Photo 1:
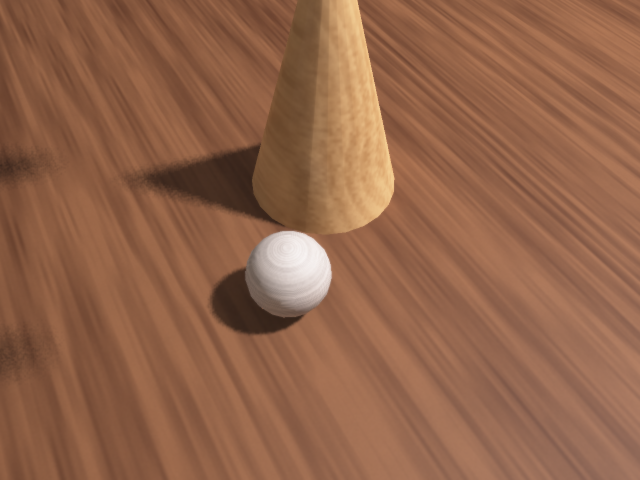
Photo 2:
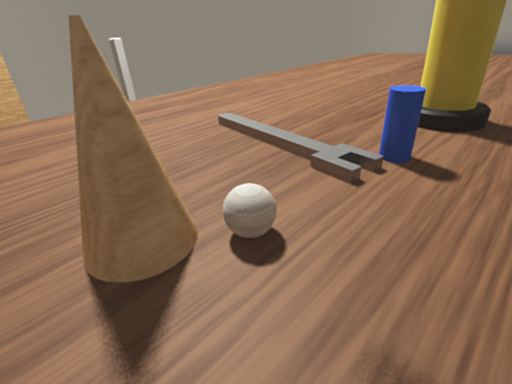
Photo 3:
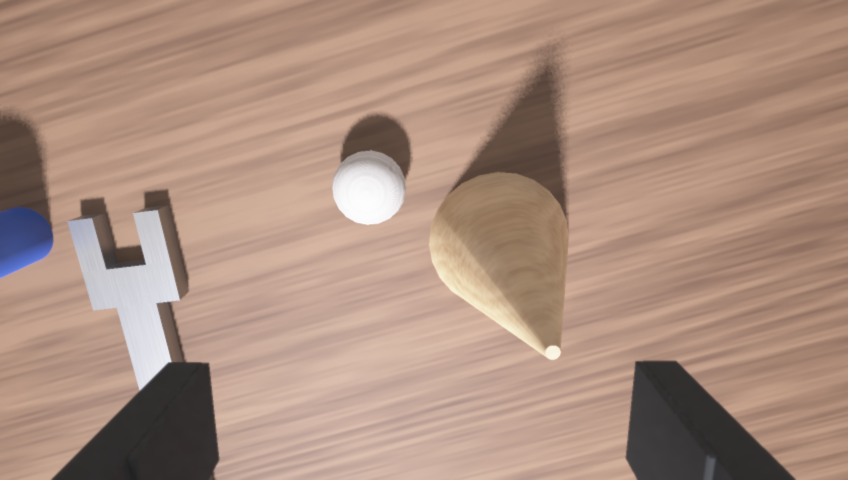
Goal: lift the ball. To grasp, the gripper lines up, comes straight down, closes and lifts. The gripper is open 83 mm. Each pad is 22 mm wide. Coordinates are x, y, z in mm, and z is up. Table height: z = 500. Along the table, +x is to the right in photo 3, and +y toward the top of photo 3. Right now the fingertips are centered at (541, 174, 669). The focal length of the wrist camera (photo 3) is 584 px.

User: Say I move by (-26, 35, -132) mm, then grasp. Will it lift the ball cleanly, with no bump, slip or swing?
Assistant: No

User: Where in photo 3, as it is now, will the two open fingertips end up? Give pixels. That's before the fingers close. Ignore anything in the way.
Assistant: (253, 157) and (459, 156)

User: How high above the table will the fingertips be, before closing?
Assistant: 37 mm
